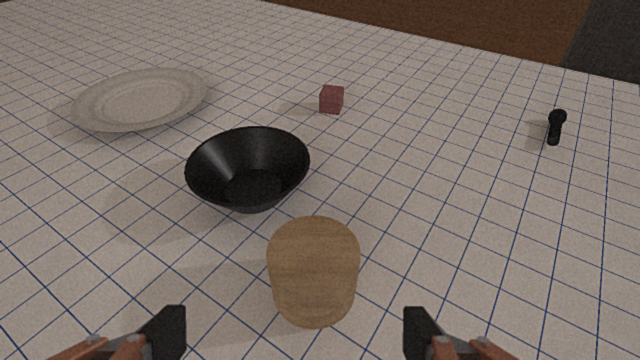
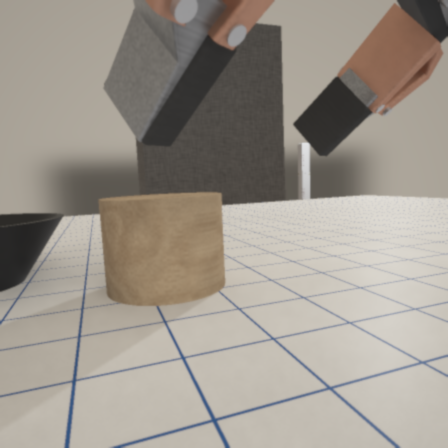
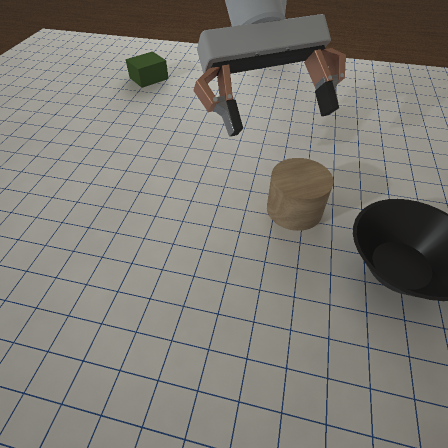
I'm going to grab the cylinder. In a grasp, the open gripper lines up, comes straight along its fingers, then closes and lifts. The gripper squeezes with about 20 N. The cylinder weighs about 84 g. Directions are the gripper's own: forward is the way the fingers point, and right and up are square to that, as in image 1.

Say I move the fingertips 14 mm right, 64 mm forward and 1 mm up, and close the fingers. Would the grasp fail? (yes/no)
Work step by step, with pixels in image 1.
Open fingertips: (246, 278) and (399, 279)
Their height above the table: 31 mm
Way in: clear.
The fingers overlap it by 26 mm from their tips.
Width at the pads: 60 mm
Once gripped, the pads press on it about 10° from head-on.
Weight: about 84 g
Center of mass: (313, 270)
The pads can hold that.
Answer: no

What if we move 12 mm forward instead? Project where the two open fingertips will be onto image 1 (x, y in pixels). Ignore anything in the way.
(196, 315) and (396, 316)

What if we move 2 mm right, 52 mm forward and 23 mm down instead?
(223, 322) and (384, 323)
